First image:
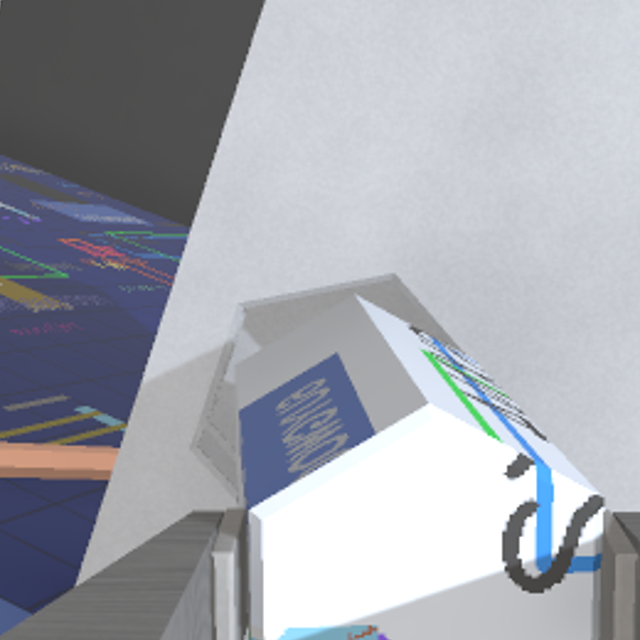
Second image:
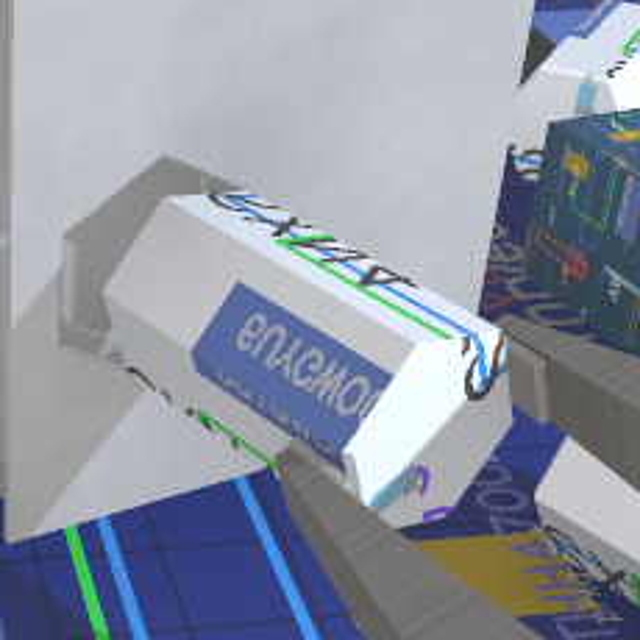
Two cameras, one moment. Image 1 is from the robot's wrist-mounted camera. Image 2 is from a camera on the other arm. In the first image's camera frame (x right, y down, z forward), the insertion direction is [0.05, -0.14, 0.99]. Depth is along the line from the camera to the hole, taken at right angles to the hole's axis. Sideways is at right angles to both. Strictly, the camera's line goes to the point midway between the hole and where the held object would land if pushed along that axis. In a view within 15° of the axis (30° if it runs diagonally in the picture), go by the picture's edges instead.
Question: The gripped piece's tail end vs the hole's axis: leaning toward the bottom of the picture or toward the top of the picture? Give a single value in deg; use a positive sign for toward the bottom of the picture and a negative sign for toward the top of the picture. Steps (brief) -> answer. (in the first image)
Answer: Tip at (353, 426)
50 mm back along its center line: (405, 549)
If it were straight, that would be at (351, 535)
The difference has a component of 14.2 px toward the bottom of the picture
At about 8.84 px/mm, that's 14.2 / 8.84 = 1.6 mm
Its tail end leans asin(1.6 / 50) = 2° that way, so its tip points toward the top of the picture
Answer: 2
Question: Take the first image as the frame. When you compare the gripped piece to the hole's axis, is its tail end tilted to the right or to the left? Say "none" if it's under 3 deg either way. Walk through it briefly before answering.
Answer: Tip at (353, 426)
50 mm back along its center line: (405, 549)
If it were straight, that would be at (351, 535)
The difference has a component of 53.6 px to the right
At about 9.2 px/mm, that's 53.6 / 9.2 = 5.8 mm
Its tail end leans asin(5.8 / 50) = 7° that way, so its tip points to the left
Answer: Right
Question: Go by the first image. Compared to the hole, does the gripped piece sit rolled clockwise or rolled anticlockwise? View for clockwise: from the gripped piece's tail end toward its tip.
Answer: Anticlockwise
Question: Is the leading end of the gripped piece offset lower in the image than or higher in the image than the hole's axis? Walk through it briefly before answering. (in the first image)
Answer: Tip at (353, 426), hole at (342, 420)
Gap along the axis ≈ 7.1 mm
Pushed straight in, it lands at (354, 416)
Its miss has a component of 5.0 px toward the top of the picture
Scale that way ≈ 6.4 px/mm
Offset = 5.0 / 6.4 = 0.8 mm
Answer: Higher
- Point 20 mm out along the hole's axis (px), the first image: (340, 454)
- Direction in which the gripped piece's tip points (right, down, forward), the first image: [-0.07, -0.18, 0.98]
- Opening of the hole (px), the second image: (156, 271)
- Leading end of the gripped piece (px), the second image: (182, 279)
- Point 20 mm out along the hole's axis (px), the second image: (212, 317)
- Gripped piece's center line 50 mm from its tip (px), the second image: (368, 396)
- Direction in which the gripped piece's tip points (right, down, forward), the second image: [-0.54, -0.47, 0.70]
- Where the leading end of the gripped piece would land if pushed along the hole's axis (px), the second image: (163, 263)
